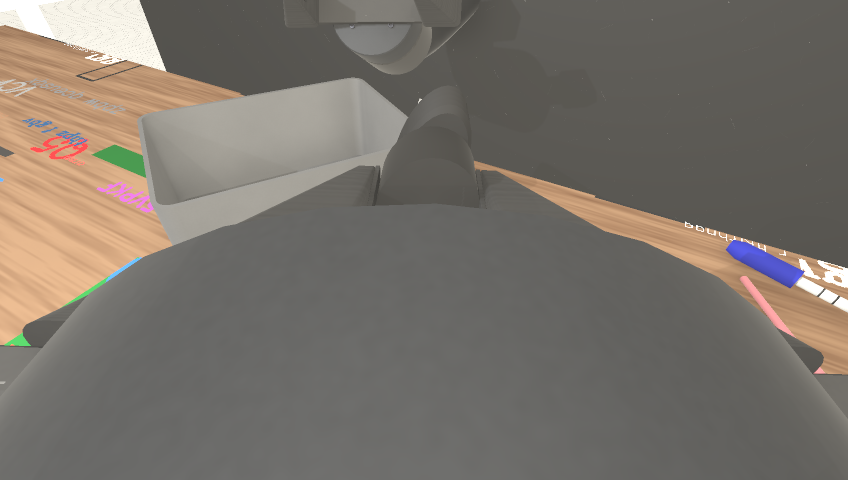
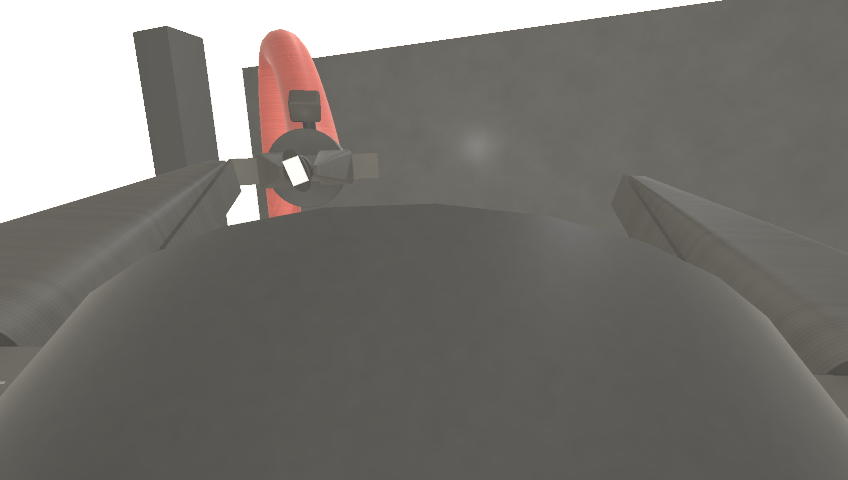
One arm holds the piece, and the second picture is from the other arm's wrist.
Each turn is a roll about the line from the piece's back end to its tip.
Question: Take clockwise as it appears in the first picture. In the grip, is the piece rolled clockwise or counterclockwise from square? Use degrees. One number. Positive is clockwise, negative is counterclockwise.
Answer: 18
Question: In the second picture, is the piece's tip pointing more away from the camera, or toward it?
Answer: toward
